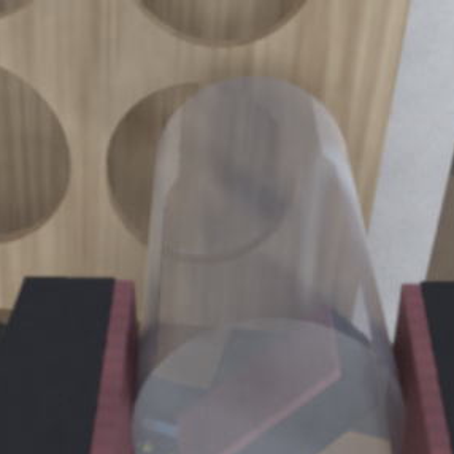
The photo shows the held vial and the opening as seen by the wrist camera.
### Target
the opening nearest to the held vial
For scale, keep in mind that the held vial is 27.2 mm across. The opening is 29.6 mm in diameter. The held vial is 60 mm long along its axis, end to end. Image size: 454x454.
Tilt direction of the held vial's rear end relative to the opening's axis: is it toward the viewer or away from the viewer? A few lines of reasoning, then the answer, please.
Tip at (251, 168)
50 mm back along its center line: (265, 375)
If it were straight, that would be at (254, 359)
The difference has a component of 15.5 px away from the viewer
At about 7.96 px/mm, that's 15.5 / 7.96 = 1.9 mm
Its rear end leans asin(1.9 / 50) = 2° that way, so its tip points toward the viewer
Answer: away
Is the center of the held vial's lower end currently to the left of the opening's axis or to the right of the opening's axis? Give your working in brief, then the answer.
Tip at (251, 168), opening at (200, 178)
Gap along the axis ≈ 12.0 mm
Pushed straight in, it lands at (251, 136)
Its miss has a component of 49.5 px to the right
Scale that way ≈ 6.54 px/mm
Offset = 49.5 / 6.54 = 7.6 mm
Answer: right
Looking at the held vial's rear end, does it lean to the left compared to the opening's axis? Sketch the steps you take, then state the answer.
Tip at (251, 168)
50 mm back along its center line: (265, 375)
If it were straight, that would be at (254, 359)
The difference has a component of 12.7 px to the right
At about 9.45 px/mm, that's 12.7 / 9.45 = 1.3 mm
Its rear end leans asin(1.3 / 50) = 1° that way, so its tip points to the left
Answer: no
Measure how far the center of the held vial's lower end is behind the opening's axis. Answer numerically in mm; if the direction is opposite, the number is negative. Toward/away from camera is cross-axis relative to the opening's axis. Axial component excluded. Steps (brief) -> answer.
Tip at (251, 168), opening at (200, 178)
Gap along the axis ≈ 12.0 mm
Pushed straight in, it lands at (251, 136)
Its miss has a component of 44.1 px toward the viewer
Scale that way ≈ 6.28 px/mm
Offset = 44.1 / 6.28 = 7.0 mm
Answer: -7.0
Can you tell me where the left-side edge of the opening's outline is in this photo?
(104, 173)
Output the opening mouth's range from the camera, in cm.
17.0 cm
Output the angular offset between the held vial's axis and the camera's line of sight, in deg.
25
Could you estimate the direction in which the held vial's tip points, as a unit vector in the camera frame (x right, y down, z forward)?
[-0.04, -0.65, 0.76]
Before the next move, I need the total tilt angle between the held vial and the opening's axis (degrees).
3
